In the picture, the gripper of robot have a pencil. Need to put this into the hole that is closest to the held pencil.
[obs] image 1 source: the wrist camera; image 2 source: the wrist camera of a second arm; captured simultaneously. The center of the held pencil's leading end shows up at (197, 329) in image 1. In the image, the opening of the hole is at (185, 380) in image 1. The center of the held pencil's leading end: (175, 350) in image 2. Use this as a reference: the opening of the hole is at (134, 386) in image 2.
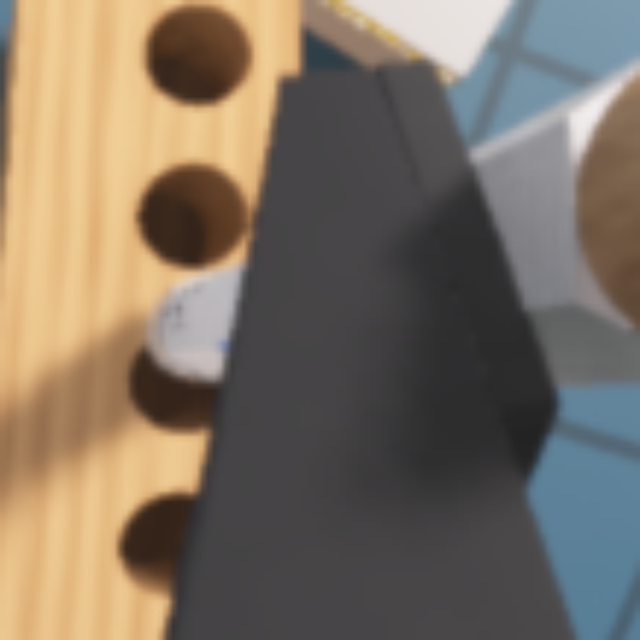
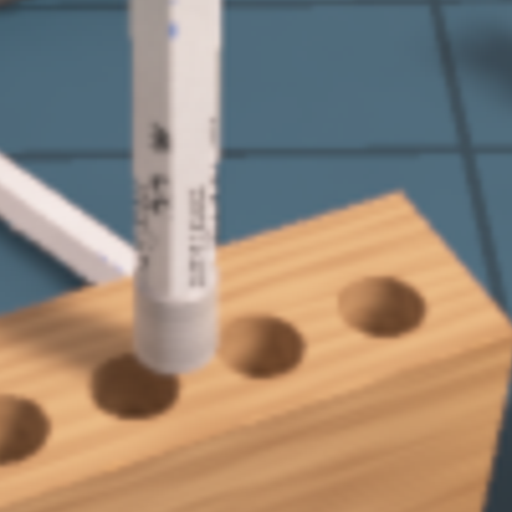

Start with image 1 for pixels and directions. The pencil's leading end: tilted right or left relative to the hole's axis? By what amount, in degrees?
Right, 1°
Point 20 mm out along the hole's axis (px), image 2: (133, 274)
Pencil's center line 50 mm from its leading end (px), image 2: (176, 26)
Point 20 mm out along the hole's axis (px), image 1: (214, 382)
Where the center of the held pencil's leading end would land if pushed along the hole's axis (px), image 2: (174, 375)
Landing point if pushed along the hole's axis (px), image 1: (191, 329)
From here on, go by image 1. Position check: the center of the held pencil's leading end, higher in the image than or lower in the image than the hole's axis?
Higher
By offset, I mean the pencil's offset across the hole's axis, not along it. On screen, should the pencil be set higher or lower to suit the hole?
lower
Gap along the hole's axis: 5 mm
